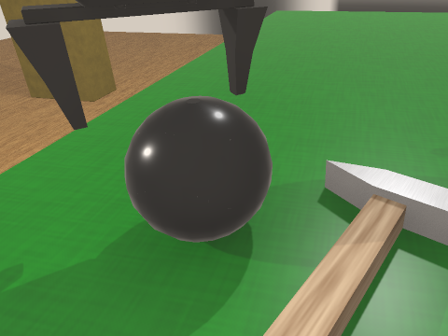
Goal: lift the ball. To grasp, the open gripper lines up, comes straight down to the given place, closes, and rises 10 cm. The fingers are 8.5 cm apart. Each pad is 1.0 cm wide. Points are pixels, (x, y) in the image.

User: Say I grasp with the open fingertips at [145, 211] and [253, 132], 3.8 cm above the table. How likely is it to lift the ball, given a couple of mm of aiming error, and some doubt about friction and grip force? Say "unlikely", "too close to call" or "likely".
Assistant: likely
